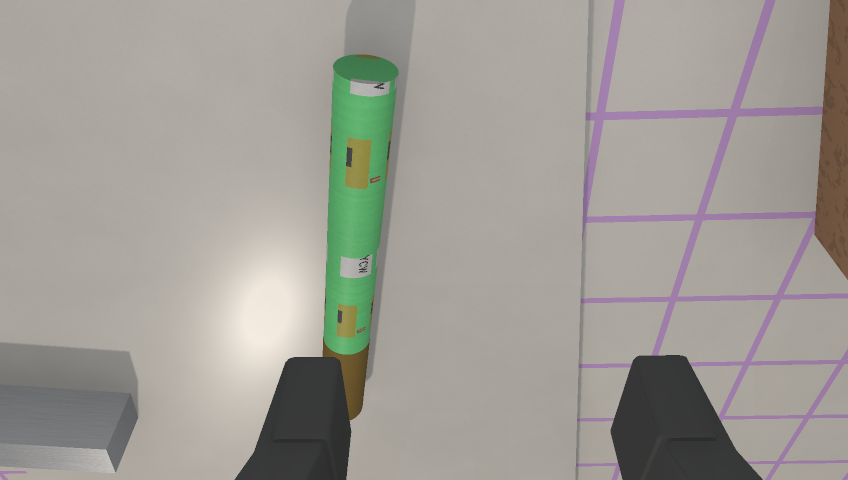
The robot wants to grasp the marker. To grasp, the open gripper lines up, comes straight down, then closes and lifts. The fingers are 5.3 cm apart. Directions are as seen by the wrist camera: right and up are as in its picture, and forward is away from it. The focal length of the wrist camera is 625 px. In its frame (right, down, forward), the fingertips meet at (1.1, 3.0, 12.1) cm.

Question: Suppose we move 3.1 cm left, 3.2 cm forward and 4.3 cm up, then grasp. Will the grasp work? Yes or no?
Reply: No

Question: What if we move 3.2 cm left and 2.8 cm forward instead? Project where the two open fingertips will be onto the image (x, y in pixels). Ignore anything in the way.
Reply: (226, 367) and (448, 366)

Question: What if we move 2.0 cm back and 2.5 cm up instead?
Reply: (331, 271) and (658, 269)

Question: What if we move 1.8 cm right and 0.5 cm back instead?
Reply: (438, 400) and (723, 399)
